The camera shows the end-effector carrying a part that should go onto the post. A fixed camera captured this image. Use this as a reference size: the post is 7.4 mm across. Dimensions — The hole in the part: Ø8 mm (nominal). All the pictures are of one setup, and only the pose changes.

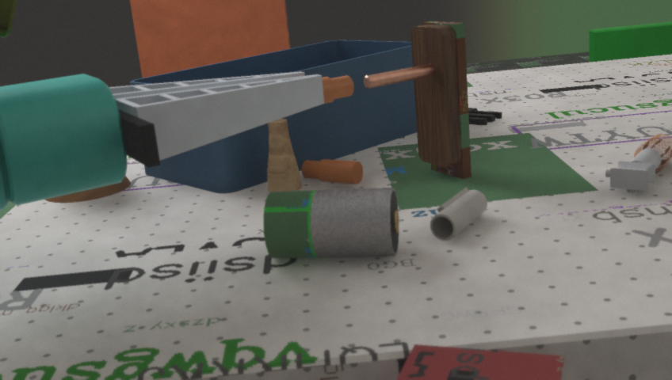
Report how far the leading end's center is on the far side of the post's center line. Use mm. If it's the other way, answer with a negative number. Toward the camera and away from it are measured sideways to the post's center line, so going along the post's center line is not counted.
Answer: 0.0
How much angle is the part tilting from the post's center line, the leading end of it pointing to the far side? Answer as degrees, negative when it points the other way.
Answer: 0
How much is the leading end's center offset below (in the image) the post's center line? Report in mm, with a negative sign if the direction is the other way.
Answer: 0.0
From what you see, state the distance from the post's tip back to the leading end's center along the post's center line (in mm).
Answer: 11.9 mm

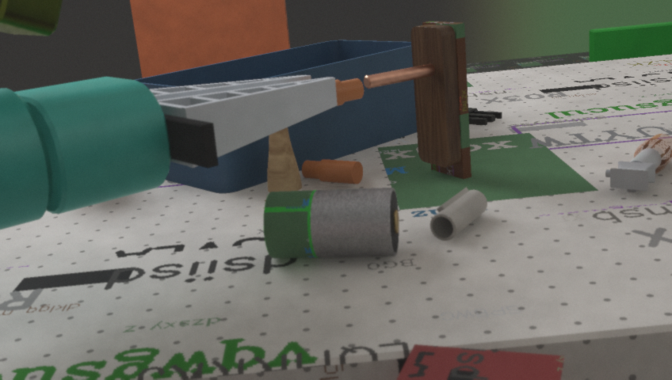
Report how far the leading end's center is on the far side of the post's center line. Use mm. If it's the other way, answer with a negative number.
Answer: -1.6
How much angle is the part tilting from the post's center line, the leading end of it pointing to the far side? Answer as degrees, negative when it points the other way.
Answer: 0
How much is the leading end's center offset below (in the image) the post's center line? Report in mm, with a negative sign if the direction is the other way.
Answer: 2.6
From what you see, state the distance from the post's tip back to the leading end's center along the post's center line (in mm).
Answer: 6.7 mm

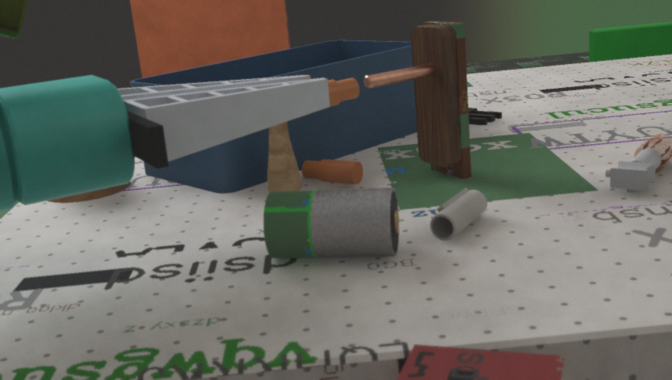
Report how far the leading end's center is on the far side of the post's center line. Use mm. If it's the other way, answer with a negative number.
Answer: 0.4
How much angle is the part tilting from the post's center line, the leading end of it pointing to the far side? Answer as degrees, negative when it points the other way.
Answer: -1
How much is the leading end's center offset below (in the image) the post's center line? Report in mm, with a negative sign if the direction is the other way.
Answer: 1.8
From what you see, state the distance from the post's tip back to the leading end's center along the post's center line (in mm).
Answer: 8.3 mm

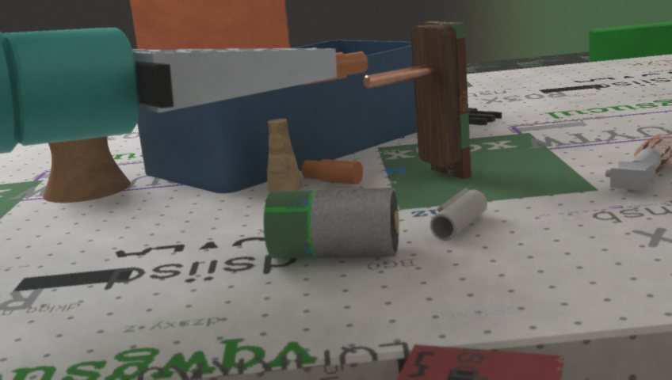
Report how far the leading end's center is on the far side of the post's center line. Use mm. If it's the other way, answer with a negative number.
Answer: -3.5
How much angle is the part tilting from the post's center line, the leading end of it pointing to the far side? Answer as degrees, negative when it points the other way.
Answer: -4
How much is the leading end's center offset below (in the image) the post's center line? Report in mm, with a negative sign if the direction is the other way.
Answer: -11.8
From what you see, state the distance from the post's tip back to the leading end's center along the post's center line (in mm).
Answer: 1.9 mm

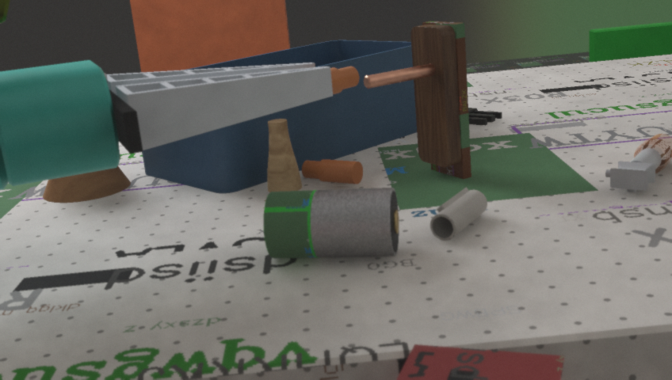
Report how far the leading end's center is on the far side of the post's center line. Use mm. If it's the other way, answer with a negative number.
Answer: -0.7
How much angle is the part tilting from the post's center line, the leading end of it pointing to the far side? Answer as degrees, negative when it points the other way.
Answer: 11
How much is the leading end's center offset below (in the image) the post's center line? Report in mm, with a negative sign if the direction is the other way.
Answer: -4.8
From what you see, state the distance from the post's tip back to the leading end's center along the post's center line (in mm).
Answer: 8.7 mm
